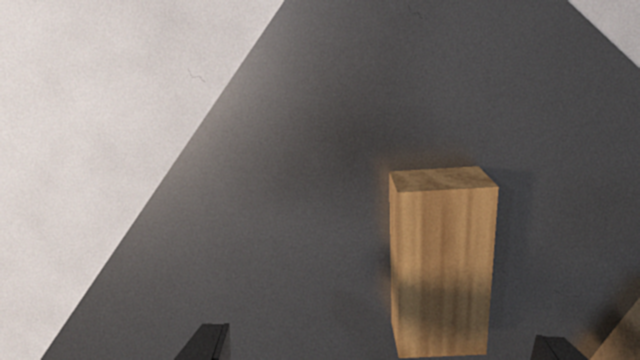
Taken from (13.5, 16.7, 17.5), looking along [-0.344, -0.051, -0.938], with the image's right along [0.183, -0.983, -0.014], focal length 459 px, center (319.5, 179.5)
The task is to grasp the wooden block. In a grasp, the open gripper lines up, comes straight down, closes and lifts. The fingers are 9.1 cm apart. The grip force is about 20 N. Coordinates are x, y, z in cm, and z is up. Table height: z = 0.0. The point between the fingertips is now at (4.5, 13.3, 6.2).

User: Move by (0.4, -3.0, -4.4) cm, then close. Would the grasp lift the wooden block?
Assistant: Yes

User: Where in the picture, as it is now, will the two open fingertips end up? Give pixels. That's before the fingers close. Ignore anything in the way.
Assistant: (330, 267) and (561, 276)
